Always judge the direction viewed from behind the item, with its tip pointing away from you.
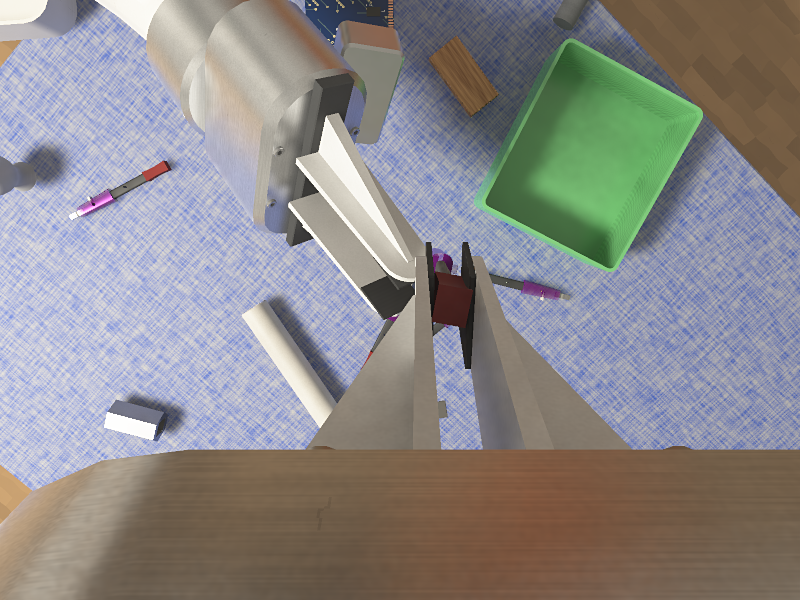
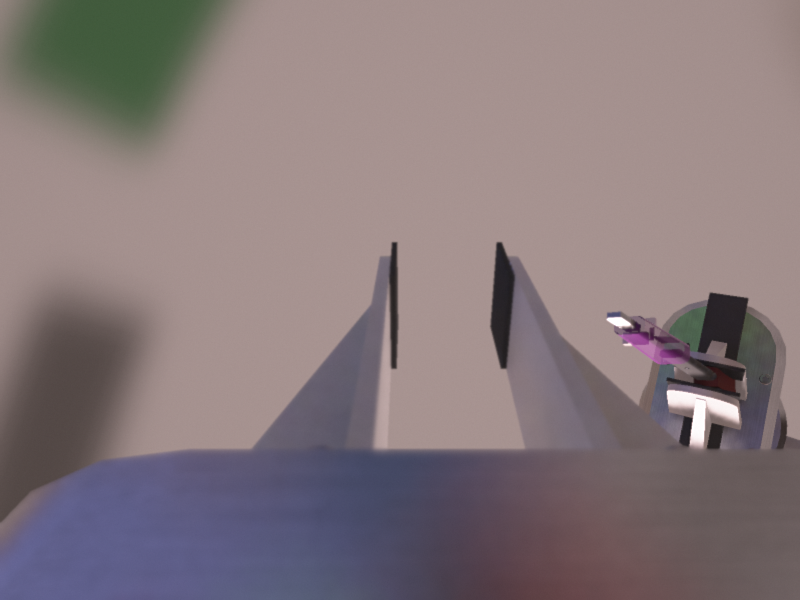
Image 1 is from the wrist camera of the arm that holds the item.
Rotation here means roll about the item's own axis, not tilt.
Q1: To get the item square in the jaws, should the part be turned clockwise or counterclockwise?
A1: Counterclockwise
